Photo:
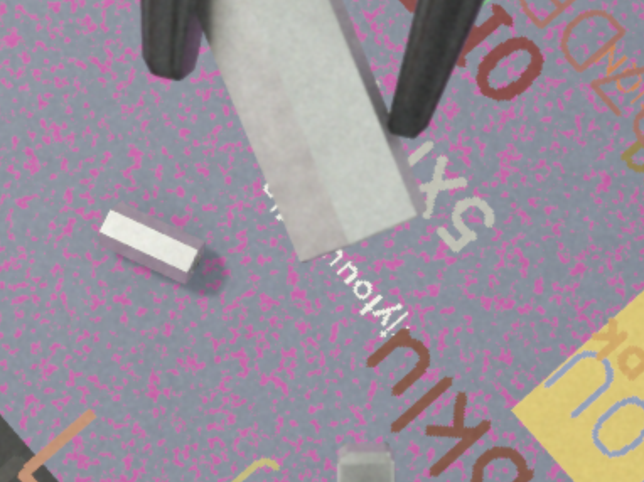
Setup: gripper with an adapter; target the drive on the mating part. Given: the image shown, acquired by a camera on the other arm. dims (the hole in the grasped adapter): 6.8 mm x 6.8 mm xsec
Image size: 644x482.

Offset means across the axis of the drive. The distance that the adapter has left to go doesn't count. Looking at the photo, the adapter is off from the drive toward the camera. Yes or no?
Yes
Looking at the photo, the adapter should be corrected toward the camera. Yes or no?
No
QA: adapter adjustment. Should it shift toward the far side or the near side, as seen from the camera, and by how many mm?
Far side, 1.4 mm
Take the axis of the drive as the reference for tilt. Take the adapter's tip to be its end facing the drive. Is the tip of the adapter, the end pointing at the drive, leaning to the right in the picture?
Yes
